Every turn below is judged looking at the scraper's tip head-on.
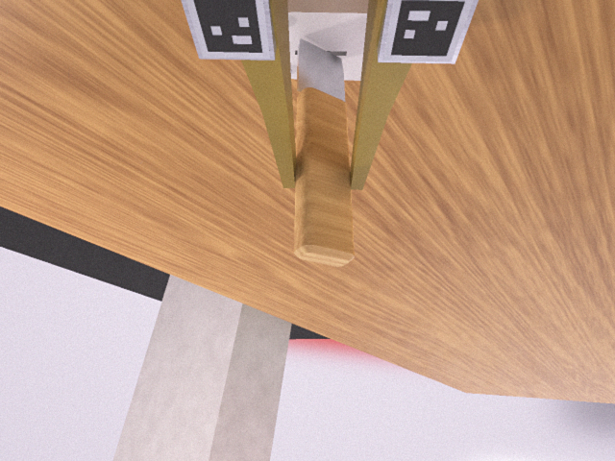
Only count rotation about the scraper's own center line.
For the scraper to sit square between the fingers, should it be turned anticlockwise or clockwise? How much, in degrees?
30° clockwise

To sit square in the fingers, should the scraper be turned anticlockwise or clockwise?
clockwise

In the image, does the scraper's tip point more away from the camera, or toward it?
away
